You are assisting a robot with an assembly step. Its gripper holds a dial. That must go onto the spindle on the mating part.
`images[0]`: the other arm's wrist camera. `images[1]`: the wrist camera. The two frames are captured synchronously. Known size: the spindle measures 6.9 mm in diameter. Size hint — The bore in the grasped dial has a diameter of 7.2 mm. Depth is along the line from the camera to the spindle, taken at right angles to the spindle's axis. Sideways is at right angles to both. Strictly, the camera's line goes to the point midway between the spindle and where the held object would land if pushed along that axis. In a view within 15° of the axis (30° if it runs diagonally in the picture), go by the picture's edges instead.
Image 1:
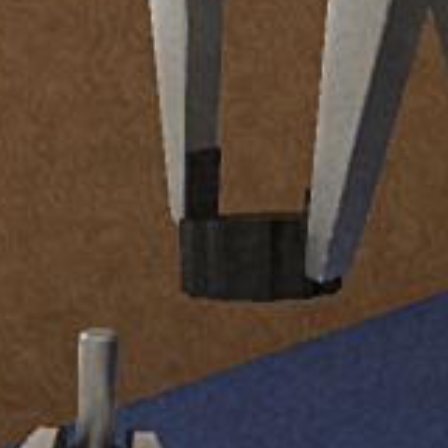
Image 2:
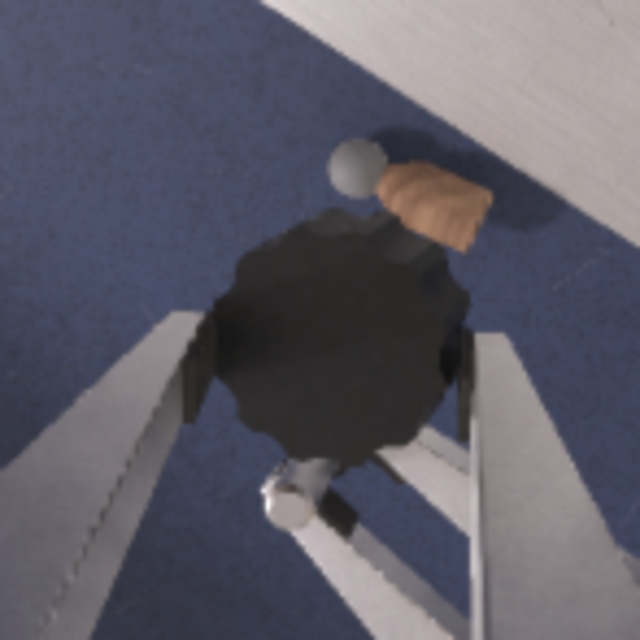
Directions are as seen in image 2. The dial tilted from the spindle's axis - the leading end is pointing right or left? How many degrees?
right, 7°

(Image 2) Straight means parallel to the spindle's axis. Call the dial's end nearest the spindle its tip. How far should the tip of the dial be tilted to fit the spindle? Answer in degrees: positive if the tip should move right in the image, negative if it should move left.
-7°

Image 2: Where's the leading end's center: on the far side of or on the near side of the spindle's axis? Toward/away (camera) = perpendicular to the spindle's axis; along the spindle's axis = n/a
near side

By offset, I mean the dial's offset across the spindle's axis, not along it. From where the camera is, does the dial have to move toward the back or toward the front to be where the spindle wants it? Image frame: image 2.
back
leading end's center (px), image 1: x=260, y=290
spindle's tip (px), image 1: x=98, y=331
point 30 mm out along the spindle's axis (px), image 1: x=103, y=159
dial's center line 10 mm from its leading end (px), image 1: x=259, y=236
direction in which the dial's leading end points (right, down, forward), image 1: [0.04, 0.97, 0.22]
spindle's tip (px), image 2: x=288, y=509
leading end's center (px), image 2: x=360, y=319
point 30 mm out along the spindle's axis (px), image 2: x=232, y=617
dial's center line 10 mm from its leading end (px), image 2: x=335, y=340
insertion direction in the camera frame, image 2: [0.11, -0.18, 0.98]
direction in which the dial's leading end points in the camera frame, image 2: [0.24, -0.17, 0.96]
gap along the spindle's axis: 6.3 mm
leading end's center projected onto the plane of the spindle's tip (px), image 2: x=367, y=306
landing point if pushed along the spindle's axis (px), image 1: x=257, y=322

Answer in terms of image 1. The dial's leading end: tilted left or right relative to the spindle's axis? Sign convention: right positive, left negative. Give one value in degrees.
5
